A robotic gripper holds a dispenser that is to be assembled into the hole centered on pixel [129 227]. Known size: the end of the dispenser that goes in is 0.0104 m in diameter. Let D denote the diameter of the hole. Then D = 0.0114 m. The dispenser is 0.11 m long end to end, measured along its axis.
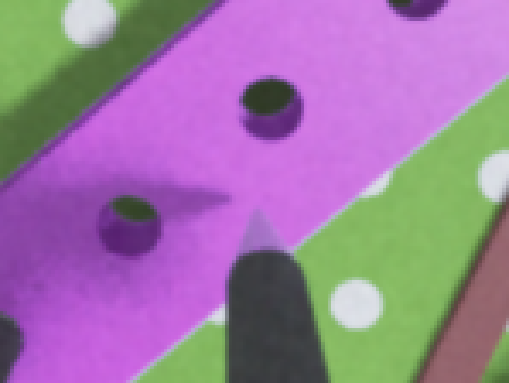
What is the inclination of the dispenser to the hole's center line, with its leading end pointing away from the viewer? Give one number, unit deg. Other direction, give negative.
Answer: 2
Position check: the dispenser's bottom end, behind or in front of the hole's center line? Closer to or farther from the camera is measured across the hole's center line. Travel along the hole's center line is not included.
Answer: In front
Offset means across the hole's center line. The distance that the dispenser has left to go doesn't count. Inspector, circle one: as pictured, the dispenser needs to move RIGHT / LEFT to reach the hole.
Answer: Left
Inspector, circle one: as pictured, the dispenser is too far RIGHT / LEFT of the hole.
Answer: Right
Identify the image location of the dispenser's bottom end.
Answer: (257, 213)
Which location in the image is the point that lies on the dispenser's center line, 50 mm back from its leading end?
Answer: (270, 322)
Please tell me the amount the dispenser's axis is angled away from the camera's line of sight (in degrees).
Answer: 15 degrees
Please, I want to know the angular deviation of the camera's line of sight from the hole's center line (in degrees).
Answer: 18 degrees
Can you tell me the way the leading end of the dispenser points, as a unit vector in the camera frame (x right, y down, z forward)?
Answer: [0.01, -0.12, 0.99]
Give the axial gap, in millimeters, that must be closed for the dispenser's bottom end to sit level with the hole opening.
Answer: 11.8 mm
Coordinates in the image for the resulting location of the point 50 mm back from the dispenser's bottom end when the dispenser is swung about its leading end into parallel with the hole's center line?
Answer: (271, 336)
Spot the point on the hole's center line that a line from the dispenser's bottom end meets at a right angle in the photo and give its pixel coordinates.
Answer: (123, 249)
